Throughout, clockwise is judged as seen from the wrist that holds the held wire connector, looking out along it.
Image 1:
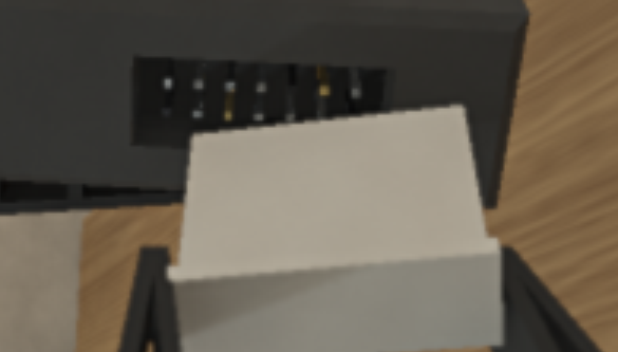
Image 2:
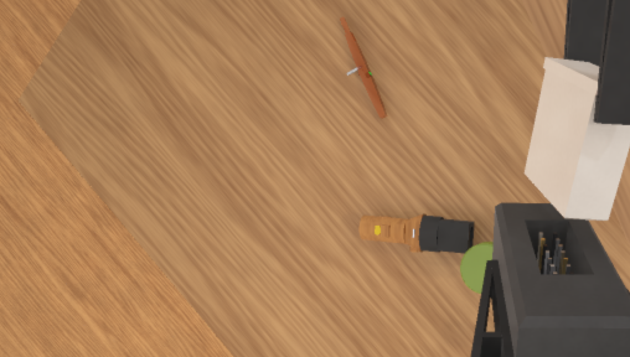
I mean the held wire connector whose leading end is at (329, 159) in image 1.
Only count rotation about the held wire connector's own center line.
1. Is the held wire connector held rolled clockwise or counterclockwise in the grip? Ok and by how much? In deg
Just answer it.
11° counterclockwise
